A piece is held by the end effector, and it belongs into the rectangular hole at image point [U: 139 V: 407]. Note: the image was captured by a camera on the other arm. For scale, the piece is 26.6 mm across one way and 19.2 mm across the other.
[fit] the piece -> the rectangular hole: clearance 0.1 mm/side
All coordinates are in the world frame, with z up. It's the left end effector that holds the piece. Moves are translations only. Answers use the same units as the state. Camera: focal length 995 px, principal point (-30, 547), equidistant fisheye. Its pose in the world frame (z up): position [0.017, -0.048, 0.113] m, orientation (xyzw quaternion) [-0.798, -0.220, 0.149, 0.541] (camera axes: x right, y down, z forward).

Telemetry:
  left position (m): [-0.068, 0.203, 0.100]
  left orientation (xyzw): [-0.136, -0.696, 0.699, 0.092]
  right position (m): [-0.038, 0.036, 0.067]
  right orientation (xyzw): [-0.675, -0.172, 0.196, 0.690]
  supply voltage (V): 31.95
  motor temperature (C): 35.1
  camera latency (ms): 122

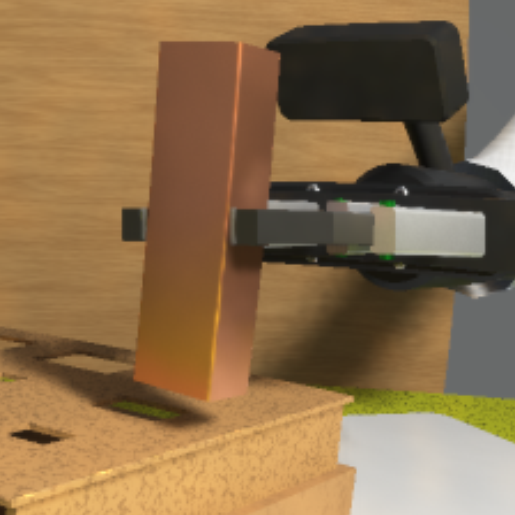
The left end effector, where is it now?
[-0.068, 0.203, 0.100]
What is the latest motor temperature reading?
35.1 C
